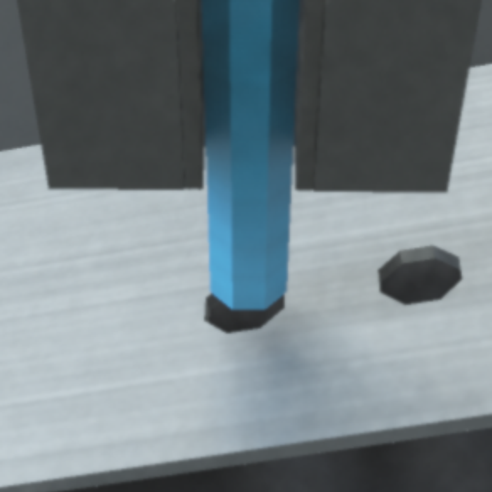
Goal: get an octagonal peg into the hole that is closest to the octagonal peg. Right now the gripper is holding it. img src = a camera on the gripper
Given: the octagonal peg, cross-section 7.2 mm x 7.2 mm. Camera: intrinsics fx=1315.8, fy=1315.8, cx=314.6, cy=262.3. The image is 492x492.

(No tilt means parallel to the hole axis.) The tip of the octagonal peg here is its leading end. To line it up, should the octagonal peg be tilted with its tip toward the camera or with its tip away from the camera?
Tilt it 12.6° with its tip toward the camera.
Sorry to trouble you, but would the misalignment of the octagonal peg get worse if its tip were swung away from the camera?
Yes
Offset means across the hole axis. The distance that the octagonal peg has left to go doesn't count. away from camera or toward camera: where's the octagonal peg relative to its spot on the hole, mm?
toward camera, 2 mm
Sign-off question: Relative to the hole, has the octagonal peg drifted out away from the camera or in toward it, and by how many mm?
In toward the camera, 2 mm
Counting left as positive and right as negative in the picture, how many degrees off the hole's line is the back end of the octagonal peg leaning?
-10.8°
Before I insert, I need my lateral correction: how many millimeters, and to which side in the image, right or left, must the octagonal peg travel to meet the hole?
1 mm, left
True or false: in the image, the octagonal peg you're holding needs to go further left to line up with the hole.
True
